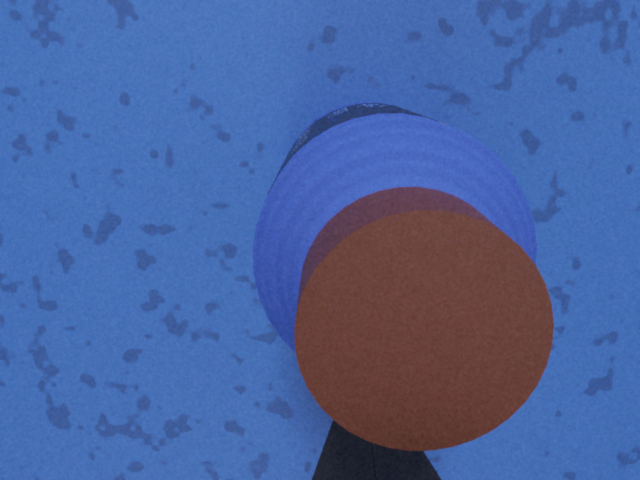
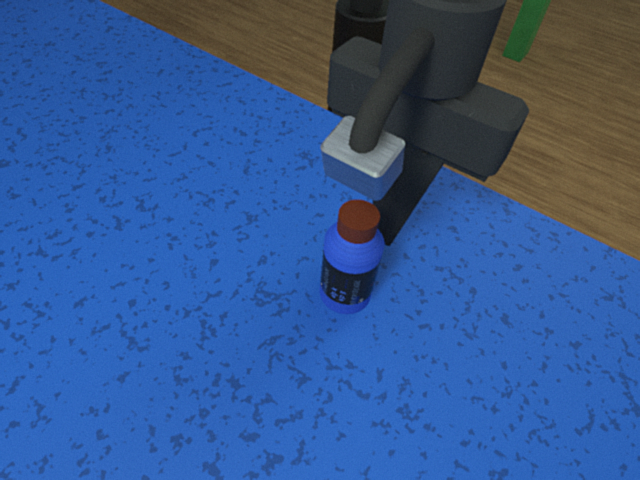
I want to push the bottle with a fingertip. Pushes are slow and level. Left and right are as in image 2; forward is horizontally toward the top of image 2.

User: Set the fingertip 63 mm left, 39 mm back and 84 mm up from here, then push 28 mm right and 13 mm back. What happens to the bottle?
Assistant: It starts to tip over.
